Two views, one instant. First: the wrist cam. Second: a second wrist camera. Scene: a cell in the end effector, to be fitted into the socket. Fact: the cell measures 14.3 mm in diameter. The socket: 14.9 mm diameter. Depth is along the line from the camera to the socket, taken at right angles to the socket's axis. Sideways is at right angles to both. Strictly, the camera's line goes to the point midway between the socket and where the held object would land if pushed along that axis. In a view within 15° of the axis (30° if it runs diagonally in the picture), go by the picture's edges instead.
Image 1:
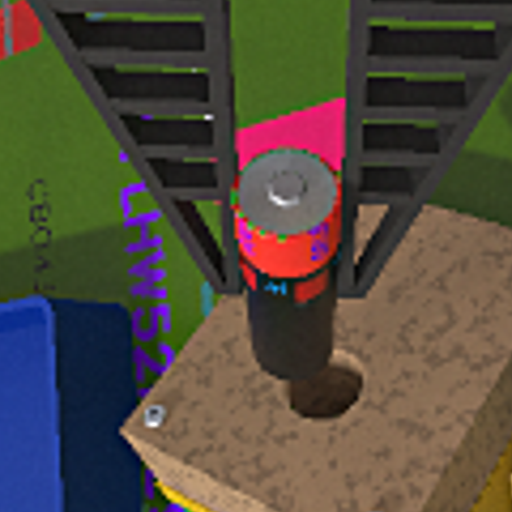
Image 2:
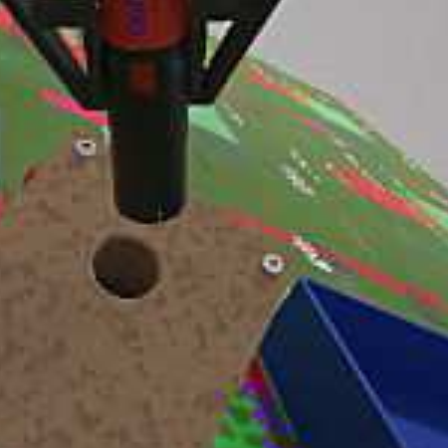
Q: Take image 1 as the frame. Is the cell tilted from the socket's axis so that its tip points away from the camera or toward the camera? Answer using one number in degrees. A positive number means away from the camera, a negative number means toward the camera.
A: +17
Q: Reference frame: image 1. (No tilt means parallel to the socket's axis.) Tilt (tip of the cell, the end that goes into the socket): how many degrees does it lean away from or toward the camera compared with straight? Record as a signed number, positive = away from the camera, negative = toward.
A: 17°
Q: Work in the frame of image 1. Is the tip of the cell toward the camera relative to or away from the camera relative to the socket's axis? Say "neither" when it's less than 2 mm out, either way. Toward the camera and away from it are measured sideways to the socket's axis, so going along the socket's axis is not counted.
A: Toward
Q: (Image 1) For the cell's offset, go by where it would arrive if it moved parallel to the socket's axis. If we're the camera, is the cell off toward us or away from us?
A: toward us
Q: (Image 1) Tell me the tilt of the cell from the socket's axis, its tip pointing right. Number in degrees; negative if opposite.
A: -9
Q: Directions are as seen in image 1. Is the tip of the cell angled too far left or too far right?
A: Too far left
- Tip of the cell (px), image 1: [292, 343]
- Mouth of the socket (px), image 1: [324, 384]
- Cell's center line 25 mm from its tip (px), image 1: [290, 278]
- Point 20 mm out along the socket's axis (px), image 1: [296, 323]
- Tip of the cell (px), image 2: [150, 199]
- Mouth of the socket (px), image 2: [126, 266]
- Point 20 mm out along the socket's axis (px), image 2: [148, 219]
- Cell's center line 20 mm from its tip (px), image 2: [147, 120]
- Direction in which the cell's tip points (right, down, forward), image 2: [0.05, 0.72, 0.69]
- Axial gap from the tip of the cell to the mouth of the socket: 20.3 mm
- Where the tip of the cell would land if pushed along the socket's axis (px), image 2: [128, 247]
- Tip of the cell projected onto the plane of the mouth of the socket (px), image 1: [321, 405]
